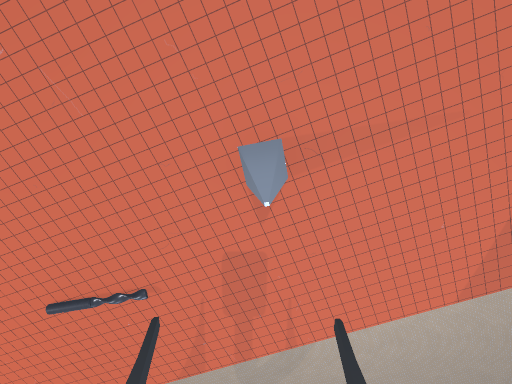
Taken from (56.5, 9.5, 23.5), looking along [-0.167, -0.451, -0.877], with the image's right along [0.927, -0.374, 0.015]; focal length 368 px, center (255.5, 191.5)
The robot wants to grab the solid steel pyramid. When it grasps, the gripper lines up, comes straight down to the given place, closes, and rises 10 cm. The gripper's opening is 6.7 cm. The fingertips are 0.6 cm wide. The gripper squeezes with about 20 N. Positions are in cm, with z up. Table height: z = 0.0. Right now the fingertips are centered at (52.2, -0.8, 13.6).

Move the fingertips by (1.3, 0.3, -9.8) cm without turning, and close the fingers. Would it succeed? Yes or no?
Yes

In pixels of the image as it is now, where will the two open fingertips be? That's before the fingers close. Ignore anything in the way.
(211, 184) and (321, 186)

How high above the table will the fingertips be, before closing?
3.8 cm
